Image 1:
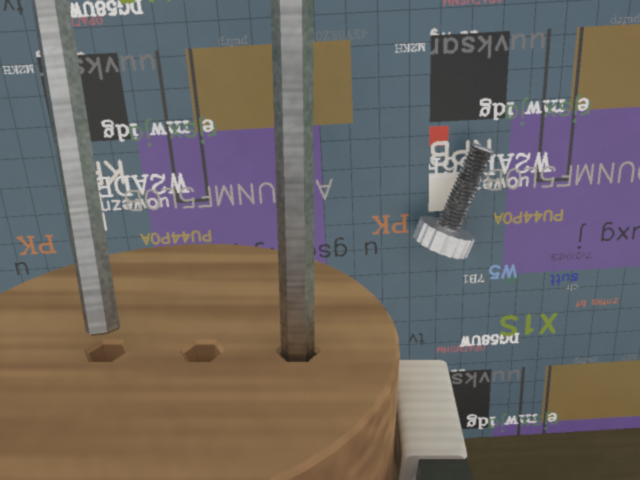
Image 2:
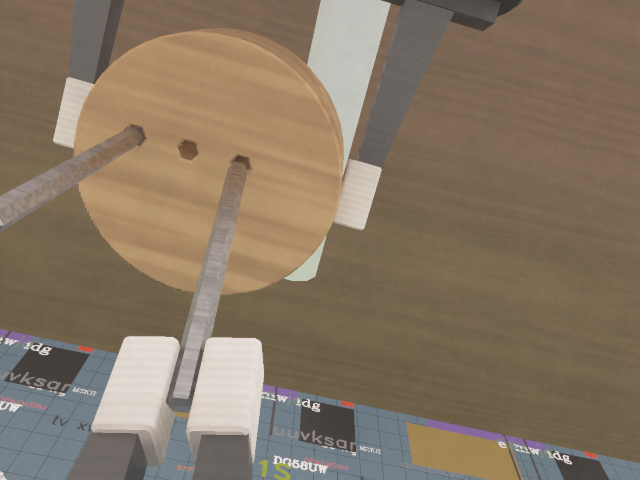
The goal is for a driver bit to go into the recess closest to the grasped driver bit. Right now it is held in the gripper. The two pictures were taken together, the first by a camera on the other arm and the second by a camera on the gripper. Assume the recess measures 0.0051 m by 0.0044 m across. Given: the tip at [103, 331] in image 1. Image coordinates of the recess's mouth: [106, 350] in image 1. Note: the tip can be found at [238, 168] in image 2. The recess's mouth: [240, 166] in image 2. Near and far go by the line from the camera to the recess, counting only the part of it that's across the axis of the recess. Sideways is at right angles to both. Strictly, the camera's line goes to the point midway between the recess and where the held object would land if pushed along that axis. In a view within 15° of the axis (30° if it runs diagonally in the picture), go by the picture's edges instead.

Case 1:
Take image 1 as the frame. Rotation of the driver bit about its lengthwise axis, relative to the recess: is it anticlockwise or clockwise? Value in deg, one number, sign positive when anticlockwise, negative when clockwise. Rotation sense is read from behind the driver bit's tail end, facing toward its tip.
5
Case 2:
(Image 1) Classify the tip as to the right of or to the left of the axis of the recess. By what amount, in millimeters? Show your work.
Tip at [103, 331], recess at [106, 350]
Gap along the axis ≈ 3.1 mm
Pushed straight in, it lands at [106, 350]
Its miss has a component of 0.5 px to the left
Scale that way ≈ 7.91 px/mm
Offset = 0.5 / 7.91 = 0.1 mm
Answer: Left, 0.1 mm
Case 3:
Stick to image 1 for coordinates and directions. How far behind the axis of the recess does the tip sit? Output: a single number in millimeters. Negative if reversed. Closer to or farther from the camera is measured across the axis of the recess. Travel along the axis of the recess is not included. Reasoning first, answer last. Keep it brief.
Image 1: tip at [103, 331], recess at [106, 350]
Image 2: tip at [238, 168], recess at [240, 166]
Let g be the gap along the axis, d the offset away from image 1's camera, and s the offset to the right in image 1
s ≈ -0.1 mm
In image 1 it looks 2.6 mm out along the axis: 0.85 g + 0.52 d = 2.6
In image 2 it looks -0.1 mm across the axis (right is positive): 0.7 d - 0.72 s = -0.1
Solving: g = 3.2 mm, d = -0.2 mm
Answer: -0.2
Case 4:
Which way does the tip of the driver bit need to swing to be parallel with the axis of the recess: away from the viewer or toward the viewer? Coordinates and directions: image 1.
Away
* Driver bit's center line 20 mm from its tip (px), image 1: [79, 181]
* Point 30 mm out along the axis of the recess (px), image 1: [71, 130]
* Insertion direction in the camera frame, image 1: [0.00, 0.92, 0.39]
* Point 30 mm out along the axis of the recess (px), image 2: [212, 205]
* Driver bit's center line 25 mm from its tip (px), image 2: [222, 234]
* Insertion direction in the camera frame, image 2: [0.06, -0.36, 0.93]
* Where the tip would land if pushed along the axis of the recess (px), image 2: [240, 165]
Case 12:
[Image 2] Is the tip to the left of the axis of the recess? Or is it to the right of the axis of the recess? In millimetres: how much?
0.0 mm
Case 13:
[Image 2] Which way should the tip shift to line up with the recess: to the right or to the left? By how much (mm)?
0.0 mm
